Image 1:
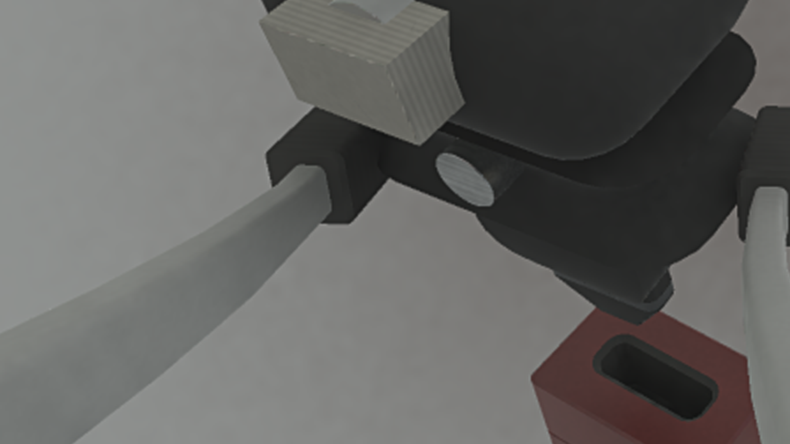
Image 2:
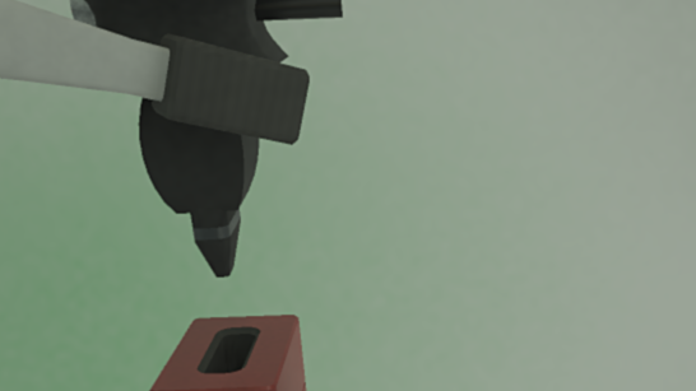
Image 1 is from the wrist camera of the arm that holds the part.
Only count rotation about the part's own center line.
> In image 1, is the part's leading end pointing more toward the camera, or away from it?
away
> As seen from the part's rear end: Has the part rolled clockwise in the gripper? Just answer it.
yes
